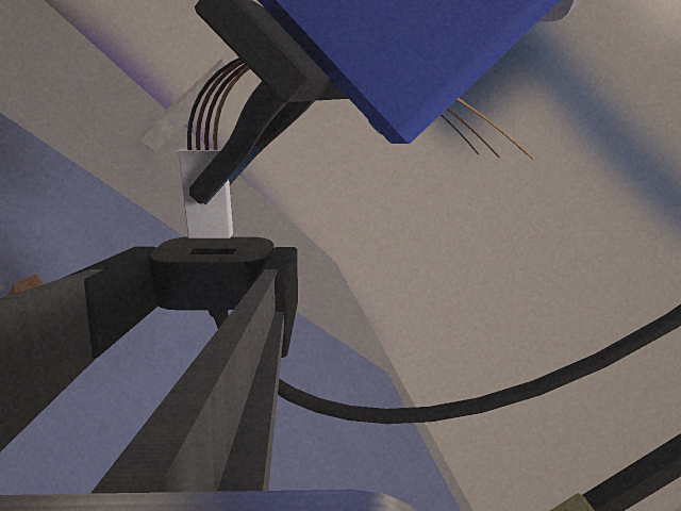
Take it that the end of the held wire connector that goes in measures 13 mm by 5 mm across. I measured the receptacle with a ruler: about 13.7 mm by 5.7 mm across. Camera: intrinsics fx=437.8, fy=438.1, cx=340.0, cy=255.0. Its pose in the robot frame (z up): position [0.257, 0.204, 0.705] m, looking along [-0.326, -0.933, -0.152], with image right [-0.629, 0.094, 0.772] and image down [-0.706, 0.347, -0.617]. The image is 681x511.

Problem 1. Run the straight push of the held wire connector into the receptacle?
Yes. It's lined up and straight, so push it straight in.

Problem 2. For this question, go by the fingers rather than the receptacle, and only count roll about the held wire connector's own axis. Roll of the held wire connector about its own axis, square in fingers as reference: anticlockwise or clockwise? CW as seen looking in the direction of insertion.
Anticlockwise

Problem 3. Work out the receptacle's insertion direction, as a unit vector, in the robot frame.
[-0.77, 0.00, -0.64]

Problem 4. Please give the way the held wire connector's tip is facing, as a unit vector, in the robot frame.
[-0.77, 0.00, -0.64]

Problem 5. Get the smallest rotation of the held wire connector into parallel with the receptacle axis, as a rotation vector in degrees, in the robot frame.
[0, 0, 0]

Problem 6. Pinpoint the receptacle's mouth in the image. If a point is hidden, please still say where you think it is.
[213, 251]

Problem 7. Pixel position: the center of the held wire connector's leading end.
[211, 236]

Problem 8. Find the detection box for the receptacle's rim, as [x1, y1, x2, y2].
[188, 248, 236, 254]

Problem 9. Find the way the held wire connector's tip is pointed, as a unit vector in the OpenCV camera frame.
[-0.01, 0.94, 0.35]

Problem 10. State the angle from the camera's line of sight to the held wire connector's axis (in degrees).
73

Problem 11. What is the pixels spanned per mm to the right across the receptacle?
3.3

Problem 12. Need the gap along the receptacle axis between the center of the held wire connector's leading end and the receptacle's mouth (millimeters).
5.0

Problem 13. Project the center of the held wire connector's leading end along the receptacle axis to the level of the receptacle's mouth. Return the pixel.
[212, 251]

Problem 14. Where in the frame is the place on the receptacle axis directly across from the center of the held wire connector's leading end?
[211, 236]

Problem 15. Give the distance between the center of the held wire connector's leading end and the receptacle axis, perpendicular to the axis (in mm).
0.3
